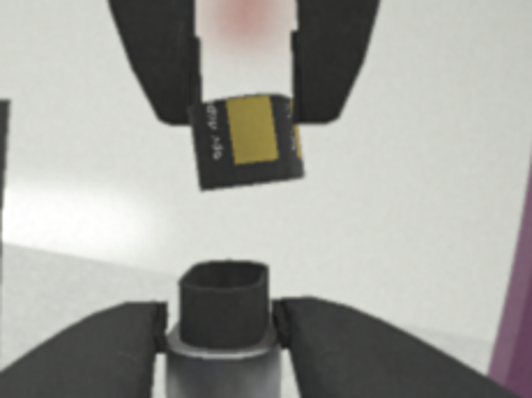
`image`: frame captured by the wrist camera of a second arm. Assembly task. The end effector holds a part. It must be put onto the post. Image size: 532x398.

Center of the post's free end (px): (225, 273)
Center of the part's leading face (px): (254, 184)
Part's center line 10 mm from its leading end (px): (249, 142)
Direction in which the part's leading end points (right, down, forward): [0.14, 0.98, 0.16]
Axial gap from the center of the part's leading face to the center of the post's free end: 17.8 mm
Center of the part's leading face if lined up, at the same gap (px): (224, 192)
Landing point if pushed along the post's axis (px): (255, 258)
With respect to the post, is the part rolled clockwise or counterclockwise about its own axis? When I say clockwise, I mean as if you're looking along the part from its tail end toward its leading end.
Clockwise
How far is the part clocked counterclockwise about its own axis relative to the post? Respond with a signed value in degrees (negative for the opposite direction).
-7.7
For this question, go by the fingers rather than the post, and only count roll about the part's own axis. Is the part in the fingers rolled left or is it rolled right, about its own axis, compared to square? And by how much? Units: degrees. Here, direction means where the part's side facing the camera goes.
0.2° left
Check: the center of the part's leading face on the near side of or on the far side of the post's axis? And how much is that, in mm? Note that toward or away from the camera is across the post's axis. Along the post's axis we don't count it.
Can't tell exactly from this view: somewhere between 14.0 mm to the far side and 24.0 mm to the far side. I'd look again from closer, or from another side.
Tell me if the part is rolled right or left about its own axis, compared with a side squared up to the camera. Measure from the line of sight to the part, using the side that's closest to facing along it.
Left
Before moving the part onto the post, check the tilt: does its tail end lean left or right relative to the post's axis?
Left
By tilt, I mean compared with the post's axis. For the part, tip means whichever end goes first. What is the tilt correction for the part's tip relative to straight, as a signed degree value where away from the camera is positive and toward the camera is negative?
+5.0°
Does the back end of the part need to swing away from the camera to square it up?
No
